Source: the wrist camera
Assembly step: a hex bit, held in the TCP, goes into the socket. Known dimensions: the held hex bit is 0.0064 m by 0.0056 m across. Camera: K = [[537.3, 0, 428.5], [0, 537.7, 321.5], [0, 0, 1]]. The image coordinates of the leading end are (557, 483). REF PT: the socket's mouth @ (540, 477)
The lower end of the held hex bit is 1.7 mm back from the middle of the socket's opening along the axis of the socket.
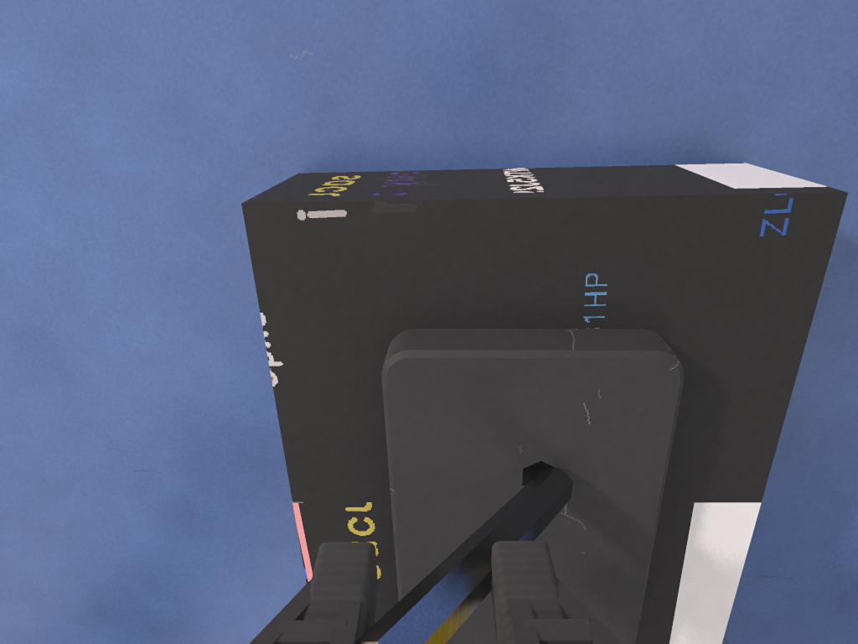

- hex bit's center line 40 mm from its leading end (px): (424, 620)
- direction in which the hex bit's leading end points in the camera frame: [0.56, -0.13, 0.82]
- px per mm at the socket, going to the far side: 4.6
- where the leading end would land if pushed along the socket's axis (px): (555, 476)
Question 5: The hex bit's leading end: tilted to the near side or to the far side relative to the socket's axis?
far side
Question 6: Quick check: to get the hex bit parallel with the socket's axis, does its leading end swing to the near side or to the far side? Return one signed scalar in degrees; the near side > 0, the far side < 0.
21
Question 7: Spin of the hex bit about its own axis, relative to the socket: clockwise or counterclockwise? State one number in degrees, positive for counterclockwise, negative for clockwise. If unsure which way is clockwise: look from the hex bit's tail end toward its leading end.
-1
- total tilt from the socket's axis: 33°
